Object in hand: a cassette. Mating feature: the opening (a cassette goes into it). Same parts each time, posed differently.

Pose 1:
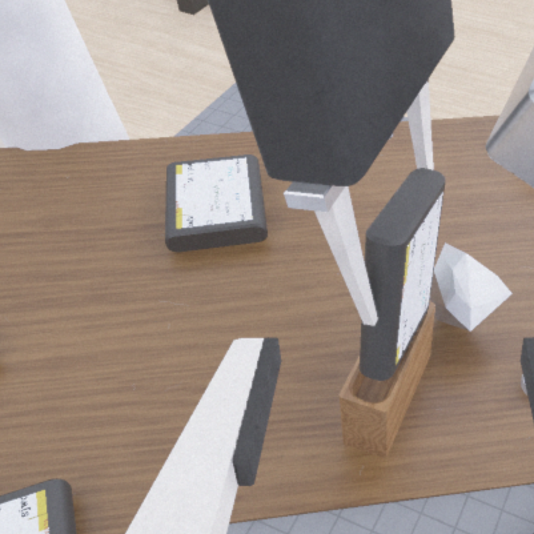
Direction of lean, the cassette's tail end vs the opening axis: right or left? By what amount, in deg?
Right, 3 degrees
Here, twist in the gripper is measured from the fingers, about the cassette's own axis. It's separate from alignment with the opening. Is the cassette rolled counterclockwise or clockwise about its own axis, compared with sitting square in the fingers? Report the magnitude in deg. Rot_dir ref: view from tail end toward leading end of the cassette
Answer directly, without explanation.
0 degrees
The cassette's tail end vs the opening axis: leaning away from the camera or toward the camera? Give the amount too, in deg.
Away, 9 degrees
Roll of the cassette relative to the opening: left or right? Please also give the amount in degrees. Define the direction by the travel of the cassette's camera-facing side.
0 degrees

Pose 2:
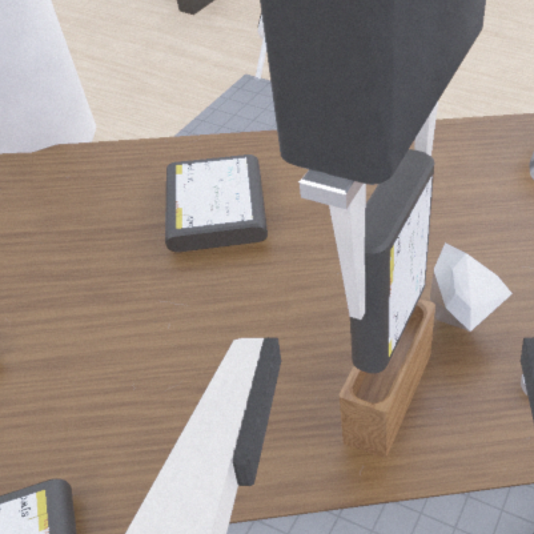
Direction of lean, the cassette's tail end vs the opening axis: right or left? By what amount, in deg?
0 degrees
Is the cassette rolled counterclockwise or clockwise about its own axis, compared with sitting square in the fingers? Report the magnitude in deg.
0 degrees
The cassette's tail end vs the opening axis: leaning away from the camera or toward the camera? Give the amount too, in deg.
0 degrees
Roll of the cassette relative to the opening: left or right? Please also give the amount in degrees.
0 degrees

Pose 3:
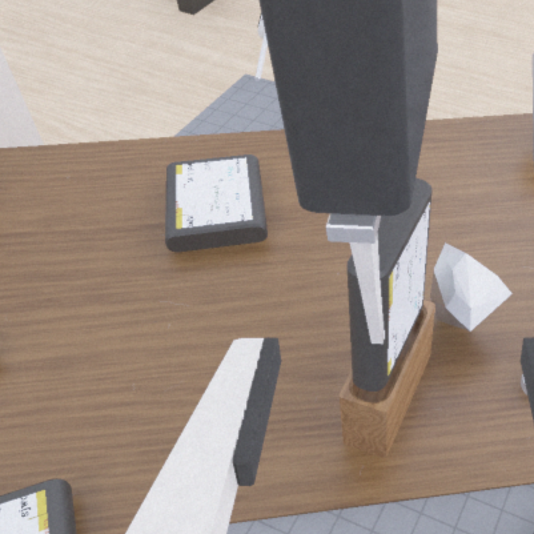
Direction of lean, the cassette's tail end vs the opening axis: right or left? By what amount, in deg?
0 degrees
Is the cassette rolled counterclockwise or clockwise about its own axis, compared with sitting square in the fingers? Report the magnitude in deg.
Clockwise, 13 degrees
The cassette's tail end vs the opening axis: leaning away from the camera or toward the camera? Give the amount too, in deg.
0 degrees
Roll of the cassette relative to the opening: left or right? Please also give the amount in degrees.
0 degrees

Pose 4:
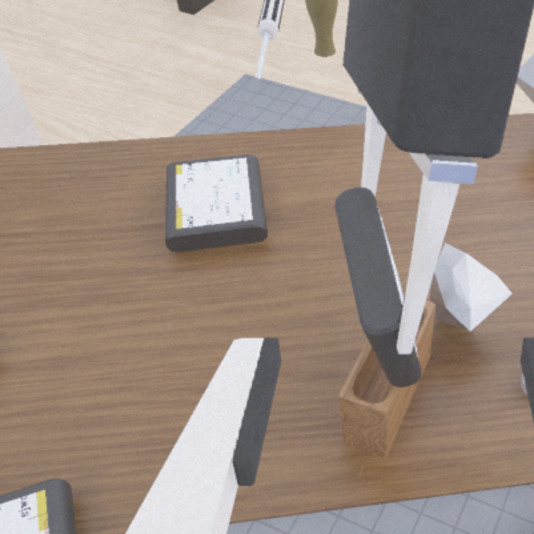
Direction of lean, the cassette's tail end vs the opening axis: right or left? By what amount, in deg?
Left, 8 degrees
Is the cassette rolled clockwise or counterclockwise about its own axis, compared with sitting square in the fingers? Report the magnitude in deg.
Clockwise, 7 degrees
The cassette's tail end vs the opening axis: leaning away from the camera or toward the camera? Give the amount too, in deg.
Toward, 19 degrees
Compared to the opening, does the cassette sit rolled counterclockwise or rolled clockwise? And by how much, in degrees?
Counterclockwise, 32 degrees

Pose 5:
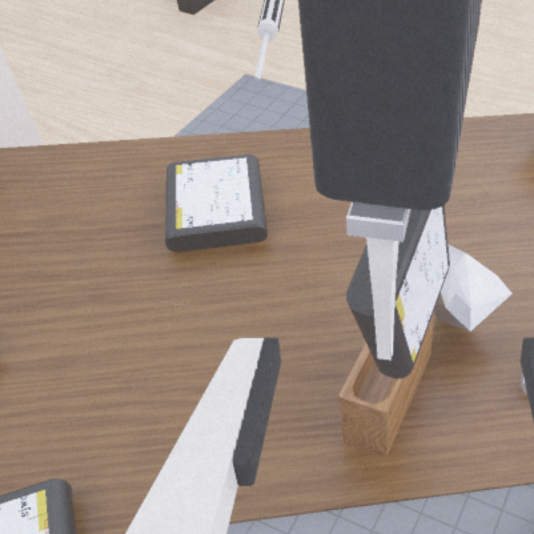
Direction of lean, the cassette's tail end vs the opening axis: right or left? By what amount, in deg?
Left, 7 degrees
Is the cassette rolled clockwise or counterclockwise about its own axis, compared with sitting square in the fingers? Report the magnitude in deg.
Clockwise, 12 degrees
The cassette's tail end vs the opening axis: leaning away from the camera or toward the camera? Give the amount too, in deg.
Toward, 19 degrees
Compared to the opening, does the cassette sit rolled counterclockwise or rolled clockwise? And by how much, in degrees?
0 degrees

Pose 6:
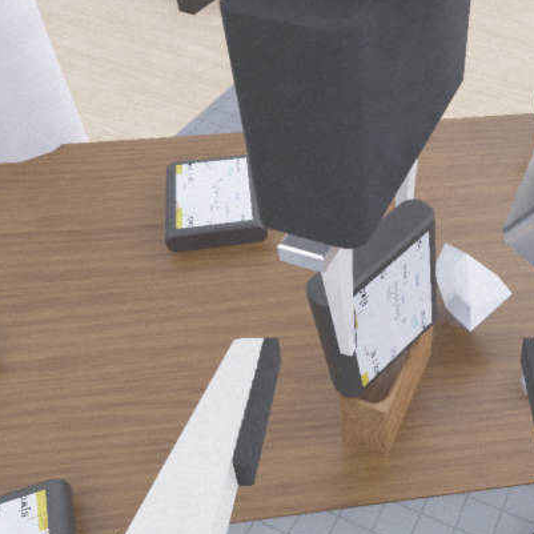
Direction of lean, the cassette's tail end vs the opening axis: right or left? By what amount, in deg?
Left, 5 degrees
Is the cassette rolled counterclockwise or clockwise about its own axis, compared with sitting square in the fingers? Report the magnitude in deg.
Clockwise, 22 degrees
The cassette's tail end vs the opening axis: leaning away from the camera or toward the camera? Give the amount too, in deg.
Toward, 6 degrees
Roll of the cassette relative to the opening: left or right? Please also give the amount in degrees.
Left, 22 degrees

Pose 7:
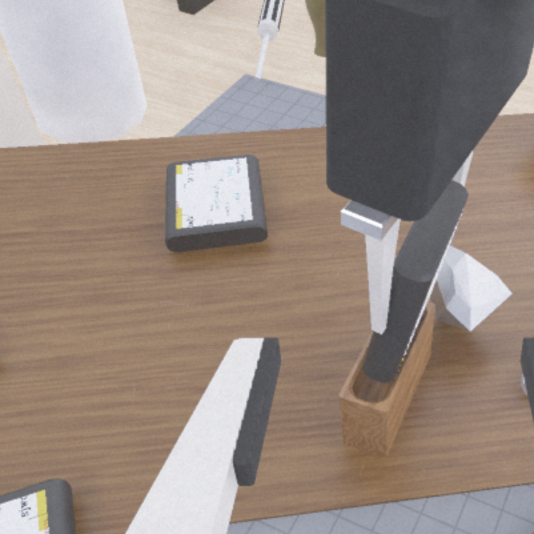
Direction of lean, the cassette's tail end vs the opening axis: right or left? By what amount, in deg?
Right, 11 degrees
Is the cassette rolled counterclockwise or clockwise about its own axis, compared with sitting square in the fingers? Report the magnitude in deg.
Counterclockwise, 7 degrees
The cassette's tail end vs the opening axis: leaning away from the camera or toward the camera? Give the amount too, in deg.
Toward, 2 degrees
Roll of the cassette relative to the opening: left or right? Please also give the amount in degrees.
Right, 2 degrees

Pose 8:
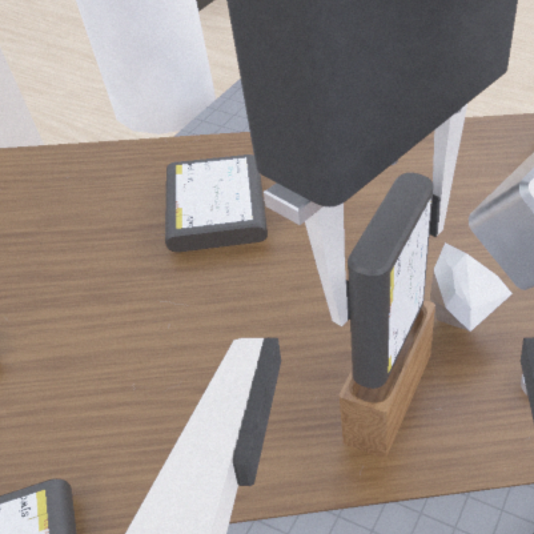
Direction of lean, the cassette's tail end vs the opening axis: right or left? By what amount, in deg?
0 degrees
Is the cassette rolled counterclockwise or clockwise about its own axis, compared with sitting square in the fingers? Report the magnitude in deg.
Counterclockwise, 16 degrees
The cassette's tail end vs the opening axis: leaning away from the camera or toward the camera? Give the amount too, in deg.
0 degrees
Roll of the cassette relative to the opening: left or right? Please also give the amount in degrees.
0 degrees
